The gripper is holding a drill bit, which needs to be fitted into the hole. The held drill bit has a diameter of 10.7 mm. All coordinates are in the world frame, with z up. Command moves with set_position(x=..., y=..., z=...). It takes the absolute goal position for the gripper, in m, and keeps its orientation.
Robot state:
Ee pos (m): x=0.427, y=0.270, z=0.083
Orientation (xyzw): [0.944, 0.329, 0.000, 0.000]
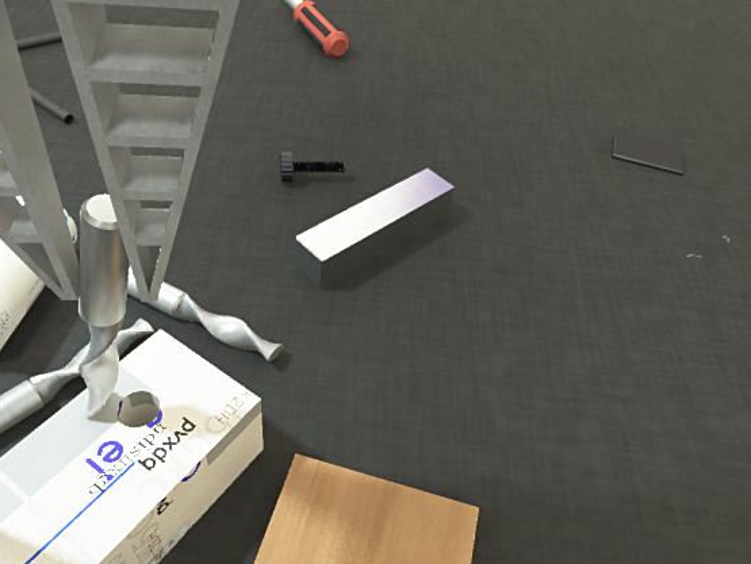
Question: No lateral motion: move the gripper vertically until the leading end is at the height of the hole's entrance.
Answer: set_position(x=0.427, y=0.270, z=0.082)
